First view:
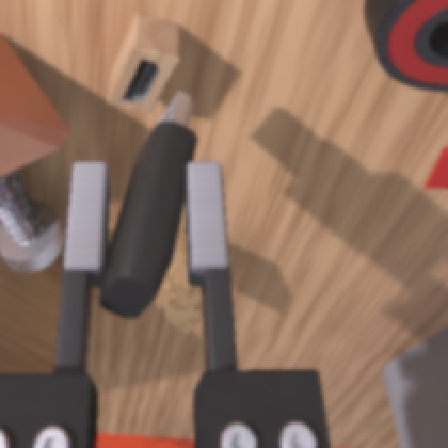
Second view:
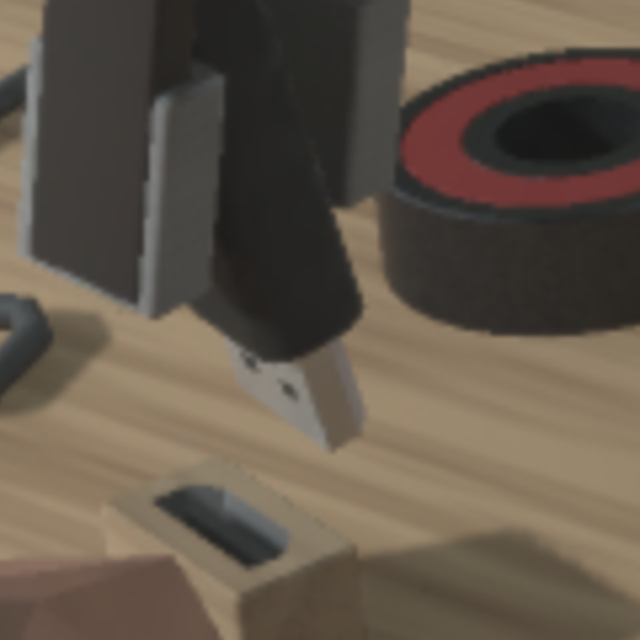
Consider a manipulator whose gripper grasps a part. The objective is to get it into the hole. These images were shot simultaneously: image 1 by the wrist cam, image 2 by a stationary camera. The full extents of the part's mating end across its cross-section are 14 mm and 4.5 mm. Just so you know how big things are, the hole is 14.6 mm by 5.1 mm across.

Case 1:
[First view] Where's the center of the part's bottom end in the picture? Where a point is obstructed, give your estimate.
(175, 113)
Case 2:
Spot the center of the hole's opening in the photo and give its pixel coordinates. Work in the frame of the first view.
(141, 82)
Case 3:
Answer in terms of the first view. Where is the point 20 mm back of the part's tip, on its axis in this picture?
(155, 189)
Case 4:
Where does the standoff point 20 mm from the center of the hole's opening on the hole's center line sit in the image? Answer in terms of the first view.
(135, 158)
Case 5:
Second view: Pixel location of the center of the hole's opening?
(227, 522)
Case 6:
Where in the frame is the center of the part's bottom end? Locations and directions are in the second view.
(310, 406)
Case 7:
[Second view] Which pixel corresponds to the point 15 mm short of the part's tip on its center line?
(255, 245)
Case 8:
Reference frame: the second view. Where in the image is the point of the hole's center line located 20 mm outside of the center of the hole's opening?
(197, 285)
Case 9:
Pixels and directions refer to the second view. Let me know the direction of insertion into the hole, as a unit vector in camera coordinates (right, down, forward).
[0.04, 0.94, 0.33]
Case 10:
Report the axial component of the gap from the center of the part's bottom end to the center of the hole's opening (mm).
6 mm
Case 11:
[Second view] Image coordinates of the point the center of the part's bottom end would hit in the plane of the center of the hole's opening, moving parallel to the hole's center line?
(319, 481)
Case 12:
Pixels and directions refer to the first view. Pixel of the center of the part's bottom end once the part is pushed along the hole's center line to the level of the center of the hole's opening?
(176, 91)
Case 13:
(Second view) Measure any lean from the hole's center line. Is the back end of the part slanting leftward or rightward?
It slants leftward.
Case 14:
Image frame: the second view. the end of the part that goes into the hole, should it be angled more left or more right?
left
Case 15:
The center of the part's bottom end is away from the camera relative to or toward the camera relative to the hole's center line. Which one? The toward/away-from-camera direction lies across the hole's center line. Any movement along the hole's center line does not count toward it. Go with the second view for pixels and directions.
Away
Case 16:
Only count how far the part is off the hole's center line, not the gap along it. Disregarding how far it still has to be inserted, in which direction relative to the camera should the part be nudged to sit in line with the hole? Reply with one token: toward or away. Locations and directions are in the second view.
toward
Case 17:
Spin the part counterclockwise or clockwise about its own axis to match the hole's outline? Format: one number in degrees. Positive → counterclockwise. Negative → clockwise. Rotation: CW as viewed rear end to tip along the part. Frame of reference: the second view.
3
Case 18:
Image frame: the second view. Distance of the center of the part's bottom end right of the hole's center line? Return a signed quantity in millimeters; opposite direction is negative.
7
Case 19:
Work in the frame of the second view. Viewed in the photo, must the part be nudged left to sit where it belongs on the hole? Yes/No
Yes
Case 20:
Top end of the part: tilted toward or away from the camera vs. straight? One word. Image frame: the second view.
toward
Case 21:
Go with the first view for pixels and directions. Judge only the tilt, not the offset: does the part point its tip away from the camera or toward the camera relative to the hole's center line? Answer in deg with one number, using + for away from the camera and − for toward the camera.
4
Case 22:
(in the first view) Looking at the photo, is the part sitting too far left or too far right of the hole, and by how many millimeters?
Too far right, 8 mm
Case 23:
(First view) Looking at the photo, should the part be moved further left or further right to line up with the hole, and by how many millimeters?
Further left, 8 mm
